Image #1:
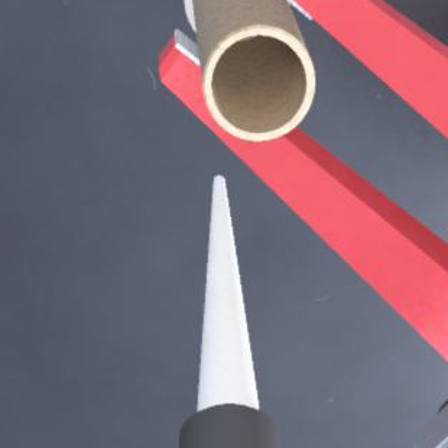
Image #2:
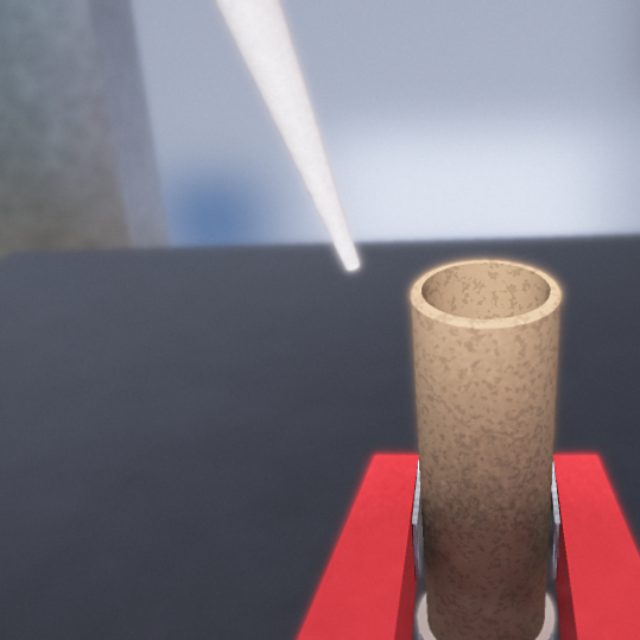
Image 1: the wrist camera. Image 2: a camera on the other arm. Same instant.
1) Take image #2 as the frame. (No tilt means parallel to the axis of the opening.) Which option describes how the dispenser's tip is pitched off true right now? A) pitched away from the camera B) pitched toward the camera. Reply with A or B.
A
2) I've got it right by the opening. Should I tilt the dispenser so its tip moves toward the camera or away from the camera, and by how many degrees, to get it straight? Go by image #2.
Tip toward the camera, 7°
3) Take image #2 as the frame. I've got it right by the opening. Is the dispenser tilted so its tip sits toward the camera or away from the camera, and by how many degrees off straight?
Tip away from the camera, 7°
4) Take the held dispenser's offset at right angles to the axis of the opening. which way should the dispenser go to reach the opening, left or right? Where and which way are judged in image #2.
right
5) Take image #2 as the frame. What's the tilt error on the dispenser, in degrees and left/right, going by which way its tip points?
14° right
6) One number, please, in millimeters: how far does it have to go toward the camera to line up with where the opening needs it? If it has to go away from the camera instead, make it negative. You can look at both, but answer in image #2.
-1.9 mm
